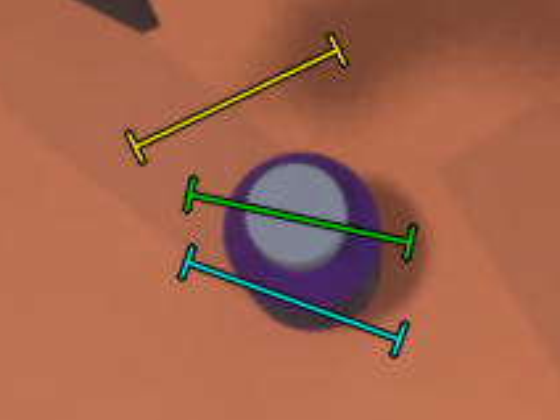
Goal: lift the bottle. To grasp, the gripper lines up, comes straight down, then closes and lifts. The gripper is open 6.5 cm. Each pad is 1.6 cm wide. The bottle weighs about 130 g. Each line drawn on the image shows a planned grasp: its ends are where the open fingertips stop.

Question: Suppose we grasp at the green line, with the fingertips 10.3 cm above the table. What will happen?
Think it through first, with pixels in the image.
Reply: Open fingertips: (190, 194) and (409, 242)
Way in: clear.
The fingers overlap it by 2.1 cm from their tips.
Width at the pads: 2.8 cm
Once gripped, the pads press on it head-on.
Weight: about 130 g
Center of mass: (306, 244), 0.1 cm horizontally from the middle of where it's gripped
The pads can hold that.
Answer: It's held firmly, and lifts cleanly.
